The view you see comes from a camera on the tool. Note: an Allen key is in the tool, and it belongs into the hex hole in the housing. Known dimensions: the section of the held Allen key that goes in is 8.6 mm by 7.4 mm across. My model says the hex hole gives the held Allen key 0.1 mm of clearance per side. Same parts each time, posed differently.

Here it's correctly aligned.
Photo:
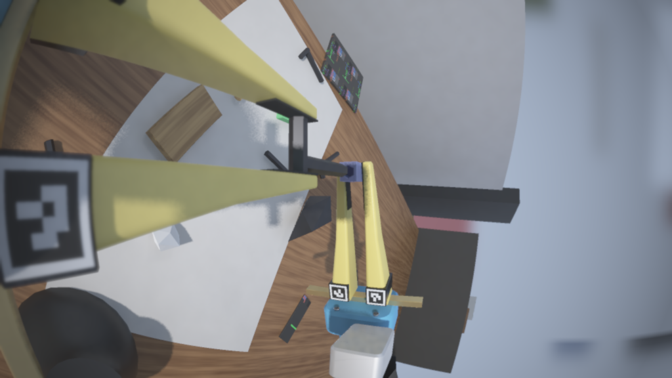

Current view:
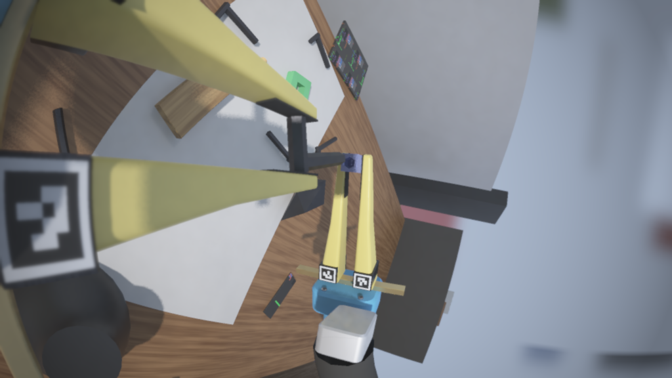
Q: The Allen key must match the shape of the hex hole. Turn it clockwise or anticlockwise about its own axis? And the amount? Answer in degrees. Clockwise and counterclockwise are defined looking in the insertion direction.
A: clockwise, 7 deg
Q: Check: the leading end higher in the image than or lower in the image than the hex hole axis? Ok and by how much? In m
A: higher, 0.0015 m
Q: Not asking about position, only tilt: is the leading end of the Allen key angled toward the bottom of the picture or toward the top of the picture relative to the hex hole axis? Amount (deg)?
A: up, 6 deg
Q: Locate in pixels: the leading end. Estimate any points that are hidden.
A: (339, 158)
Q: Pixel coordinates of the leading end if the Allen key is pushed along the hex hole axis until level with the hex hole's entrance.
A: (349, 160)
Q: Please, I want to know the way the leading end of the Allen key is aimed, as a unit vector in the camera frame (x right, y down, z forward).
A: [0.33, -0.14, 0.93]
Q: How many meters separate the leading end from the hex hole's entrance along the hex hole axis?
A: Can't tell exactly at this size: probably 0.0070 to 0.0270 m. A closer look would help.

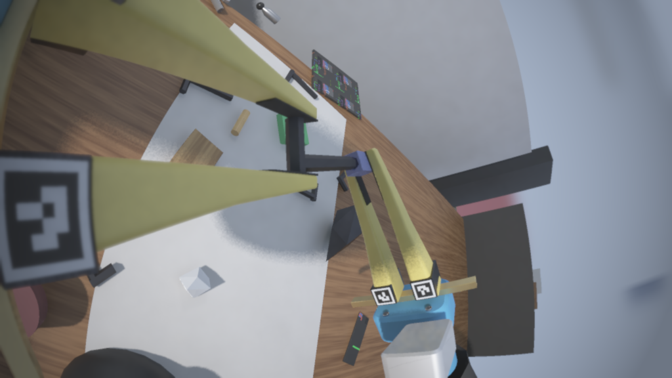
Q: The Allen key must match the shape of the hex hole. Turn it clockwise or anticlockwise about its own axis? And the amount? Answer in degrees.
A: anticlockwise, 17 deg
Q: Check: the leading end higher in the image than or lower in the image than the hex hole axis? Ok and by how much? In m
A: higher, 0.0001 m
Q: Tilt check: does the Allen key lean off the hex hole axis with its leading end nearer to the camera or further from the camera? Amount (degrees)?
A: further, 1 deg
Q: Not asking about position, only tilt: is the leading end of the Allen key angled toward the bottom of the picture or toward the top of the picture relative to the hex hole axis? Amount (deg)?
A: up, 2 deg
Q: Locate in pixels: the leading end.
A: (350, 163)
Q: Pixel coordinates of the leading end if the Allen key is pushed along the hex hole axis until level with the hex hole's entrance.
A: (351, 163)
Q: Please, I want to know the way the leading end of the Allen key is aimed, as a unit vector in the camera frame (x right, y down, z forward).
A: [0.47, -0.09, 0.88]
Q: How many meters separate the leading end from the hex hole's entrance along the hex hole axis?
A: 0.0015 m

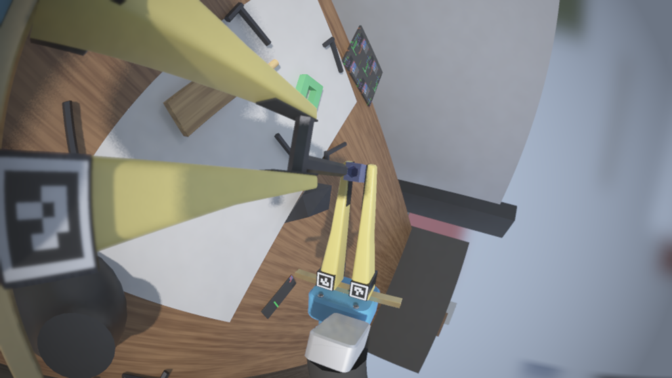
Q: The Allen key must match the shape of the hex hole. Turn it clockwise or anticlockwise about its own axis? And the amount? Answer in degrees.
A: 0 deg
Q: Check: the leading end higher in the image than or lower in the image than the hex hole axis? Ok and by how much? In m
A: lower, 0.0001 m
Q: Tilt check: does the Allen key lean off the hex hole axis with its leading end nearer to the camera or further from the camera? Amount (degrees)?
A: 0 deg
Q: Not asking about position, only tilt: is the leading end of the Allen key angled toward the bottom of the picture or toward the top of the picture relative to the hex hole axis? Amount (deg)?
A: 0 deg
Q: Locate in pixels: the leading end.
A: (342, 170)
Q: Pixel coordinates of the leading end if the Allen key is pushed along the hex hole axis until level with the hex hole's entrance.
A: (352, 171)
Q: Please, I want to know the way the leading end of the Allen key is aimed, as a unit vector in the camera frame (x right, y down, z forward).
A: [0.36, -0.01, 0.93]
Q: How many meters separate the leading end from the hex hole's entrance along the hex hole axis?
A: 0.0212 m
